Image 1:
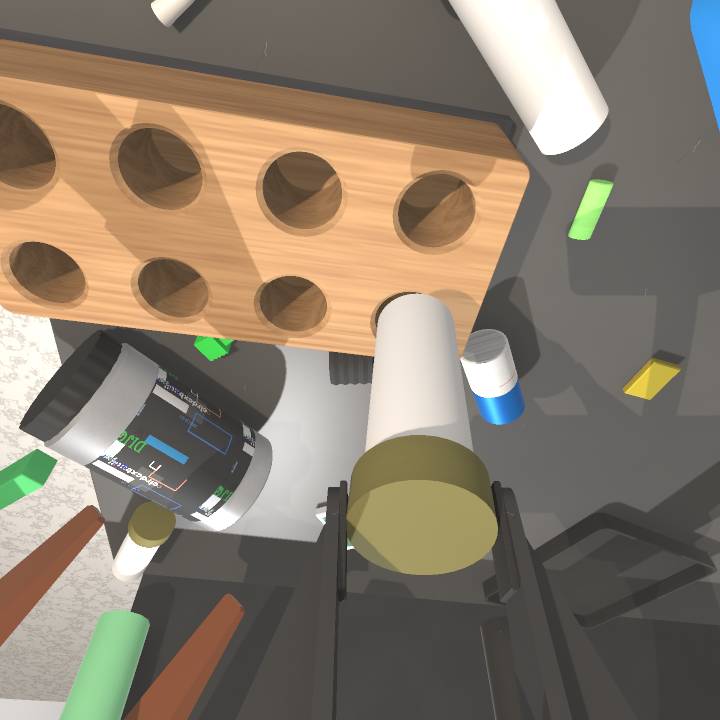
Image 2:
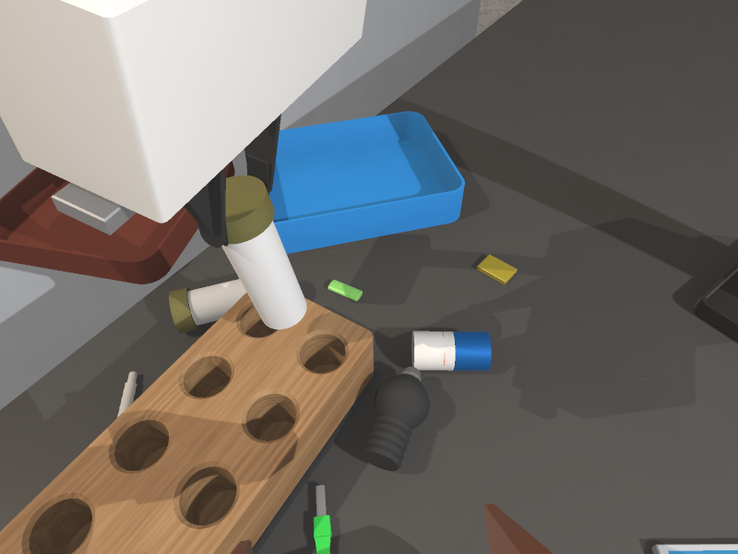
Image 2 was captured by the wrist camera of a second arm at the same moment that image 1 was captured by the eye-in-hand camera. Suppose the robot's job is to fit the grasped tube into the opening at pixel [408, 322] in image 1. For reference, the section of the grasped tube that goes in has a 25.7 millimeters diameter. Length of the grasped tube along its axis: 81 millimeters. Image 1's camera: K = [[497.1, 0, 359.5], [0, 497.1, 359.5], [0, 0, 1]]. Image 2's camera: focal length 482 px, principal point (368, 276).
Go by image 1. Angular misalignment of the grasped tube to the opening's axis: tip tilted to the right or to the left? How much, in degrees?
Right, 3°
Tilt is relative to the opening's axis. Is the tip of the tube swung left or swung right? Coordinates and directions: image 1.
It's swung right.
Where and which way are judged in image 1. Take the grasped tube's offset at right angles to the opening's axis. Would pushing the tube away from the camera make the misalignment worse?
No
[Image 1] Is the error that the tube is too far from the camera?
No
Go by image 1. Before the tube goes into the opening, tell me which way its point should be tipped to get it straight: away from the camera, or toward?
Toward
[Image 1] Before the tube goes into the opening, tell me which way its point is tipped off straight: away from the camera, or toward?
Away
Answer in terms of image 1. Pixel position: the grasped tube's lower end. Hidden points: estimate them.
(415, 326)
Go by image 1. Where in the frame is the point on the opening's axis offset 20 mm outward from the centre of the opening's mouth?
(411, 354)
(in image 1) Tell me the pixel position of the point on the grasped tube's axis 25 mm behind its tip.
(416, 369)
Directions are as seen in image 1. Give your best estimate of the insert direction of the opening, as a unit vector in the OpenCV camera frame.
[0.00, -0.66, 0.75]
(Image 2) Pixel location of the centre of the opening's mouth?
(322, 351)
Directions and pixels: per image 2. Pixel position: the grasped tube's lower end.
(284, 311)
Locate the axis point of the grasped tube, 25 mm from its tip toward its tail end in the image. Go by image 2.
(270, 282)
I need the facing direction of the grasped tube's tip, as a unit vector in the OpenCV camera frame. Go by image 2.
[0.15, 0.64, 0.75]
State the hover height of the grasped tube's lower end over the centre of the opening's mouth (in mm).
29.2 mm
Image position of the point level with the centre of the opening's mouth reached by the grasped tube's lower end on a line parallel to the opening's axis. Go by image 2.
(291, 341)
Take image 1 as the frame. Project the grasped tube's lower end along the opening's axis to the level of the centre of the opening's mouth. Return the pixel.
(409, 280)
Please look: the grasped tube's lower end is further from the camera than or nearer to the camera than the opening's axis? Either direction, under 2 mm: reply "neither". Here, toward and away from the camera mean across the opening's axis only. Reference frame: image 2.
Further
